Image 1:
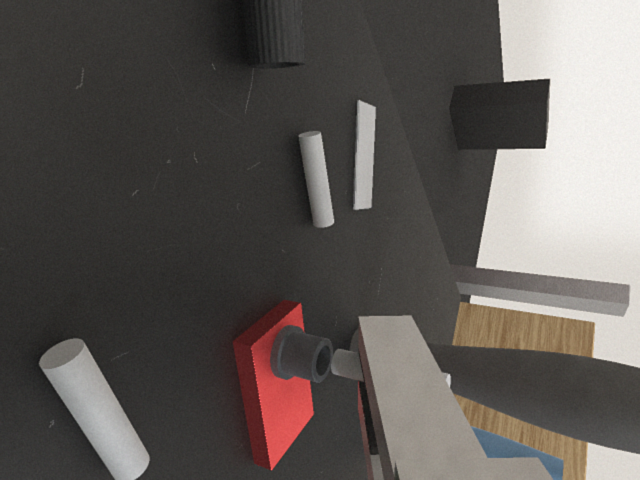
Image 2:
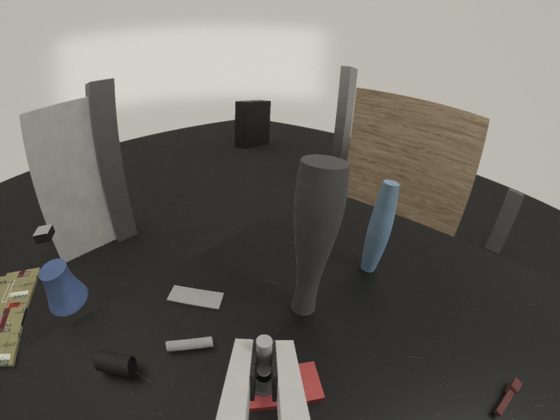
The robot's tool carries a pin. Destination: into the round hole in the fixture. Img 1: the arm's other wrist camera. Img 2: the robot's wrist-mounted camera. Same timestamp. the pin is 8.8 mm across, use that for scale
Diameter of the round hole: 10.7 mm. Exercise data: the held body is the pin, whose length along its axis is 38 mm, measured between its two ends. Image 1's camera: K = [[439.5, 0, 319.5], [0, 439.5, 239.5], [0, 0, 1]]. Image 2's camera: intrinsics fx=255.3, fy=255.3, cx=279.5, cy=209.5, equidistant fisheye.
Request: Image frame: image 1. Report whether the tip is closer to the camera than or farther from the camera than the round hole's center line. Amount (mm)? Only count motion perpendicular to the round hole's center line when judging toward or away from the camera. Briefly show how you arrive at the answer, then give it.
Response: Image 1: tip at [336, 361], round hole at [323, 360]
Image 2: tip at [263, 370], round hole at [263, 375]
Let g be the gap along the axis, d the offset away from image 1's camera, and s the offset downward in image 1
s ≈ -0.8 mm
In image 1 it looks 4.6 mm out along the axis: 0.9 g + 0.43 d = 4.6
In image 2 it looks 3.4 mm out along the axis: 0.41 g + 0.78 d - 0.46 s = 3.4
Solving: g = 4.3 mm, d = 1.6 mm
Answer: Farther, 1.6 mm
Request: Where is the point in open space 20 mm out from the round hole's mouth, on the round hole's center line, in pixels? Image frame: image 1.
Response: [376, 373]
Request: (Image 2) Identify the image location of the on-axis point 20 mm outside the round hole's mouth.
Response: [263, 362]
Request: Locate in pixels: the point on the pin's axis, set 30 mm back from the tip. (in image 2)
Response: [264, 348]
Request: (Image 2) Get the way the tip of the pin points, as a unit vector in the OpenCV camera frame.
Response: [-0.05, 0.88, 0.47]
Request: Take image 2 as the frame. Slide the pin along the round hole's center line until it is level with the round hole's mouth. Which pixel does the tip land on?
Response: [263, 373]
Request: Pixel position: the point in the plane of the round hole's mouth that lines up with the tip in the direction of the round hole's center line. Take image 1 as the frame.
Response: [325, 358]
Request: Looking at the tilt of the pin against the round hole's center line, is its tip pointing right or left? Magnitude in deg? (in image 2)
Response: 0°
